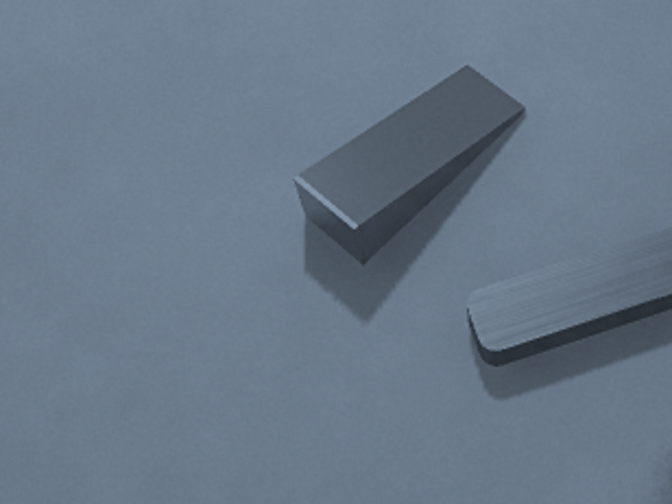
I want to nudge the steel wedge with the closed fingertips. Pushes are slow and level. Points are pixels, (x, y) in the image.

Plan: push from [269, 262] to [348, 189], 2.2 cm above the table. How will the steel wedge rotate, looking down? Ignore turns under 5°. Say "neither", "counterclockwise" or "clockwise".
neither
